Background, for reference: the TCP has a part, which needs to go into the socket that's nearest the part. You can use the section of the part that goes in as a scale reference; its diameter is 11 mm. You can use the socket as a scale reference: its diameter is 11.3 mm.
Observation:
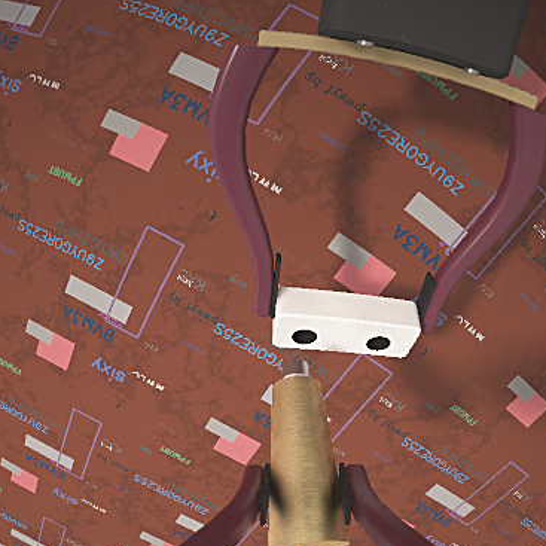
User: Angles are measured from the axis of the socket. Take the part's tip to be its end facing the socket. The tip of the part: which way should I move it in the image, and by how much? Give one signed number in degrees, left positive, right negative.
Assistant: -3.8°

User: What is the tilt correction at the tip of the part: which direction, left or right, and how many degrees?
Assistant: Right, 3.8°

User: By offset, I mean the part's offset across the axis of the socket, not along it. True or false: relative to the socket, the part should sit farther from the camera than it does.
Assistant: True

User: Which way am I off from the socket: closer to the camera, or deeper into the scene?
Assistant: Closer to the camera.

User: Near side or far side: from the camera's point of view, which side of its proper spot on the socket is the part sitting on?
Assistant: Near side

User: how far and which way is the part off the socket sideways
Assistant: 4.1 mm left

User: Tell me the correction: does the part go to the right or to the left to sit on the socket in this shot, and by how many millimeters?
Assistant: To the right, 4.1 millimeters

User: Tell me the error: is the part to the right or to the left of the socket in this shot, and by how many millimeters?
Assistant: To the left, 4.1 millimeters

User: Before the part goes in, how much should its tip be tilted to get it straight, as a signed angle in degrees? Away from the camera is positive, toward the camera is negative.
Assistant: +1.7°
